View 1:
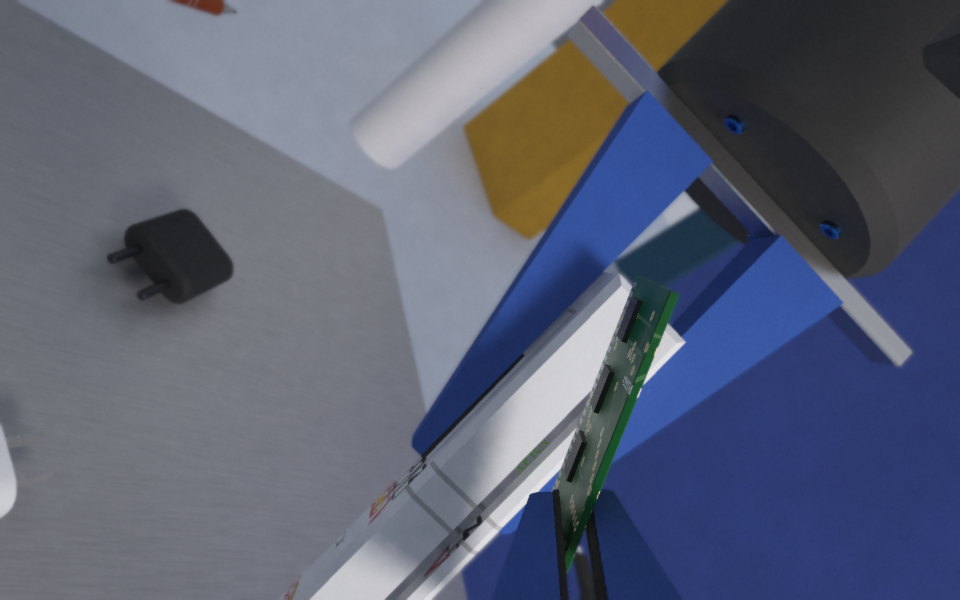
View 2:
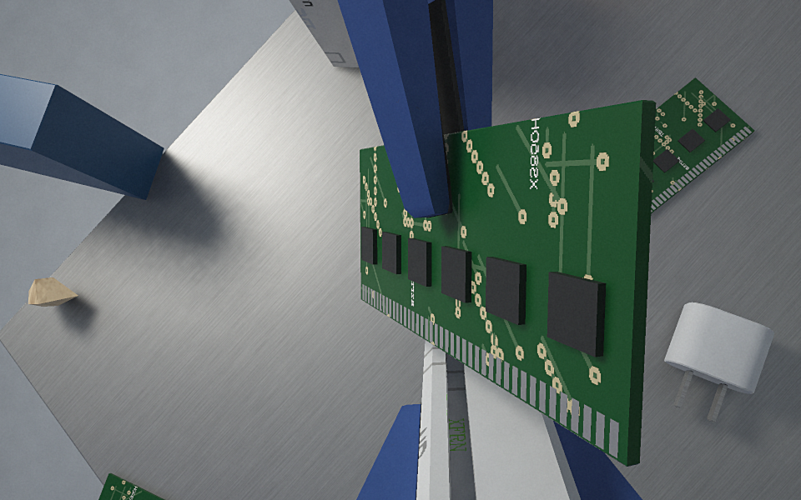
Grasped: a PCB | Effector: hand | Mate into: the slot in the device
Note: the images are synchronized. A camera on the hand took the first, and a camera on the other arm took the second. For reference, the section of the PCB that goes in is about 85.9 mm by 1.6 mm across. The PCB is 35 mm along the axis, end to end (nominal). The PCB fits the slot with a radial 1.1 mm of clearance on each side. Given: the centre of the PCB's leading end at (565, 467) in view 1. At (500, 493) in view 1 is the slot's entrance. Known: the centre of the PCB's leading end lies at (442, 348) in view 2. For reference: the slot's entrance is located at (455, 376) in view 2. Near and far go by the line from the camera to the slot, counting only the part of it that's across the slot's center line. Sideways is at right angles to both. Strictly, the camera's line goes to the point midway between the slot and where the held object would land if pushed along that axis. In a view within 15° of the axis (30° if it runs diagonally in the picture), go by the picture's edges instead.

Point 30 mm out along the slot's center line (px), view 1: (518, 547)
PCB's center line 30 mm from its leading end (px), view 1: (573, 528)
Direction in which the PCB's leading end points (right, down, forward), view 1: [0.07, -0.09, 0.99]
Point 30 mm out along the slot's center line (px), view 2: (444, 228)
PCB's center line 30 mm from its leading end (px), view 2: (444, 165)
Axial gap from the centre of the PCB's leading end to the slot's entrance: 13 mm
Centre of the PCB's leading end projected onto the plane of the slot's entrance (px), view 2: (448, 419)
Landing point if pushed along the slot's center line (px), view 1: (553, 450)
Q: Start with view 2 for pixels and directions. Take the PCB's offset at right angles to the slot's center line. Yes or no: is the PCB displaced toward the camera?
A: Yes
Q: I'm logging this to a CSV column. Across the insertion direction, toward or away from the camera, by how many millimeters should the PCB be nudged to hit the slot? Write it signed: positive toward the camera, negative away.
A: -16
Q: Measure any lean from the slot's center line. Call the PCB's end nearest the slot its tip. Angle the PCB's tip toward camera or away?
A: away
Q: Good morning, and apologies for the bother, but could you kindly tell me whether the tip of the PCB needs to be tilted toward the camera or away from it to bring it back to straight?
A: Away
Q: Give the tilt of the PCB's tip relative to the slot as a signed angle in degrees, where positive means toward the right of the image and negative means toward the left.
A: -5°
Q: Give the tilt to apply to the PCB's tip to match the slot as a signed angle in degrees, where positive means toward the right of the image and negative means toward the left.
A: +5°
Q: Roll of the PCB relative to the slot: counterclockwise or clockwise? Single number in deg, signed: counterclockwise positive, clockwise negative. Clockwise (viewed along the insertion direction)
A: +25
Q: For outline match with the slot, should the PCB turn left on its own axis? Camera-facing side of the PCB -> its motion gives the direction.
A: Yes
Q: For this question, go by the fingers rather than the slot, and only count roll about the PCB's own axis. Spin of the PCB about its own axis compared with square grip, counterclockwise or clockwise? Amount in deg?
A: Clockwise, 24°
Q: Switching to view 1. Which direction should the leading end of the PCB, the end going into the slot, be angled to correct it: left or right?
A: left
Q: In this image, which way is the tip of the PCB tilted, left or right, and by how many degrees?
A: Right, 9 degrees
